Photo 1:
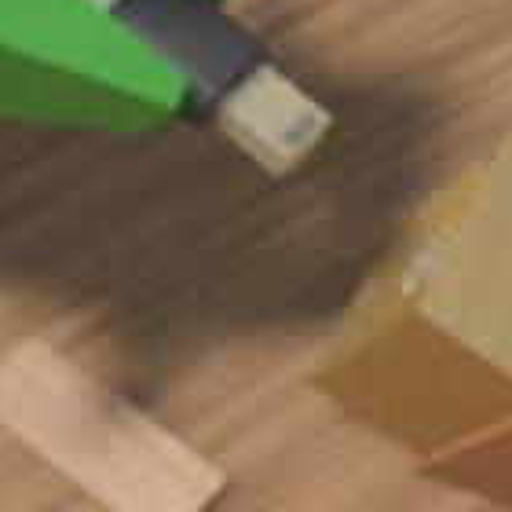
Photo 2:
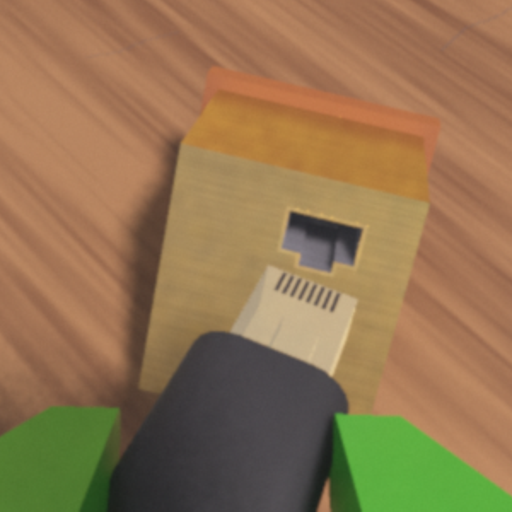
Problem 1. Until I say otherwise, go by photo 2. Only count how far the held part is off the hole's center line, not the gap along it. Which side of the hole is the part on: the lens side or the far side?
the lens side

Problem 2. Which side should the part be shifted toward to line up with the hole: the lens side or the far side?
the far side

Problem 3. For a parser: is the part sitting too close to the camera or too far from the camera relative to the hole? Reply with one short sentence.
It is too close to the camera.

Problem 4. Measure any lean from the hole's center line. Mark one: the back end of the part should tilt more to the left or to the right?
right

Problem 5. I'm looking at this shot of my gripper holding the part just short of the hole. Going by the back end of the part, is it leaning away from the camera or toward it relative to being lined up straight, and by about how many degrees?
Away from the camera, 7°

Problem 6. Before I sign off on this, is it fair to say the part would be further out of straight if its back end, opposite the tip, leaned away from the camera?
Yes

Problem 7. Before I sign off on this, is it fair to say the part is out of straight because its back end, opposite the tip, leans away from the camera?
Yes
